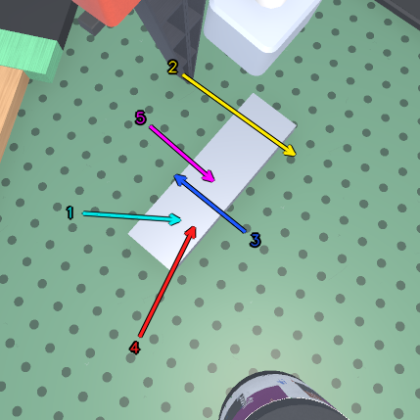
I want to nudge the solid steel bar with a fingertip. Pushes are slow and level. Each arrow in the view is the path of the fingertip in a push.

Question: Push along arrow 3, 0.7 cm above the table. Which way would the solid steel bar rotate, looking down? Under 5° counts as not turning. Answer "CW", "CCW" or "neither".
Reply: CW
